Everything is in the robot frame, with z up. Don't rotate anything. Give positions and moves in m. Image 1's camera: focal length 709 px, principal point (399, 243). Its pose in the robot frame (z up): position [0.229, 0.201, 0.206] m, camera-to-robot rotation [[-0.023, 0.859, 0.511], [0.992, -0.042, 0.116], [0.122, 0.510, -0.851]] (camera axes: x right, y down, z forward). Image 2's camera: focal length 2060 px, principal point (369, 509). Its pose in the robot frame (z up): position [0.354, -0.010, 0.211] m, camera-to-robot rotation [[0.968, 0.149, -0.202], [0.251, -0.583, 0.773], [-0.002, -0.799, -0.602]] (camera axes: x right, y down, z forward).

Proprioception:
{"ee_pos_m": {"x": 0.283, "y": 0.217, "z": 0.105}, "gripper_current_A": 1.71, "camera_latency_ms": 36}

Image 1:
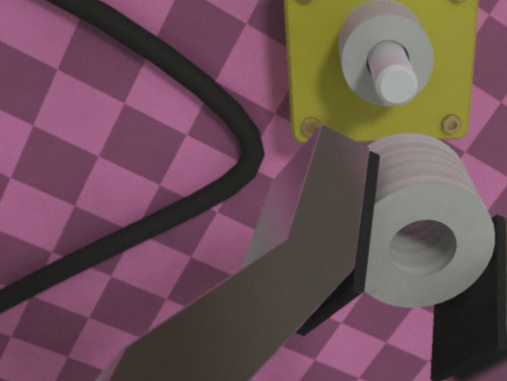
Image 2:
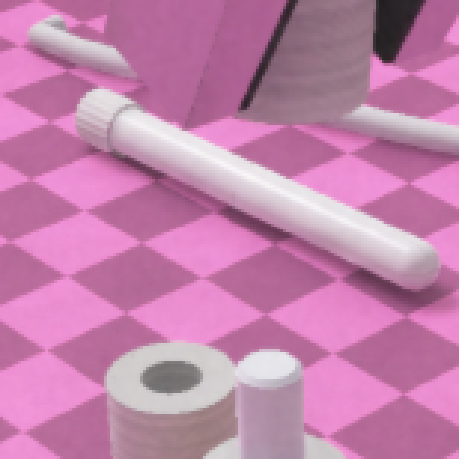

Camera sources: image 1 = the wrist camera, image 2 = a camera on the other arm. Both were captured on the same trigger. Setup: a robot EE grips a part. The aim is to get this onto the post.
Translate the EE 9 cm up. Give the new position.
{"x": 0.283, "y": 0.217, "z": 0.195}

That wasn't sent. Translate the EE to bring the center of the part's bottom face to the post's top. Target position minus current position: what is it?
{"x": -0.004, "y": 0.004, "z": -0.044}

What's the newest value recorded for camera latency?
36 ms
